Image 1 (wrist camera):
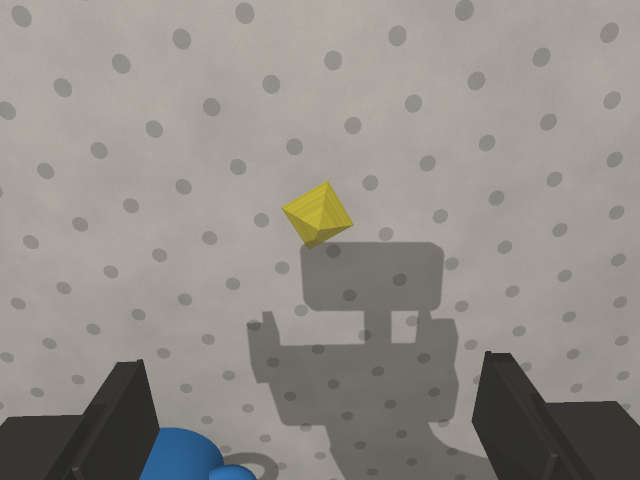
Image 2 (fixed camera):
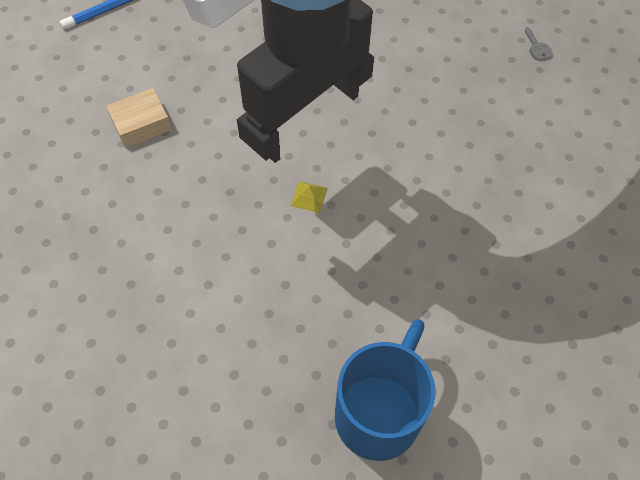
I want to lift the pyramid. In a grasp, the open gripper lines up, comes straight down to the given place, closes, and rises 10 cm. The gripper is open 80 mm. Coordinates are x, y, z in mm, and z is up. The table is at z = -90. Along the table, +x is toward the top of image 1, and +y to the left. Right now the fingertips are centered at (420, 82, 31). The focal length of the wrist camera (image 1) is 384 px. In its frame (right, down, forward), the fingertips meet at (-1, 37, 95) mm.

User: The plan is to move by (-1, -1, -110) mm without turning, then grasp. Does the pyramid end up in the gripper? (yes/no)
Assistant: no

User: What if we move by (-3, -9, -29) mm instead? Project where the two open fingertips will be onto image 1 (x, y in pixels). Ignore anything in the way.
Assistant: (217, 332) and (467, 327)

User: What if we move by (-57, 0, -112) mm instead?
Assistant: (243, 320) and (383, 317)

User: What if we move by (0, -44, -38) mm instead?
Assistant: (325, 307) and (560, 302)

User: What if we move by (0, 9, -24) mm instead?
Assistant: (153, 335) and (418, 329)

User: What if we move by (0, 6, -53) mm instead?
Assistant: (190, 286) and (405, 281)
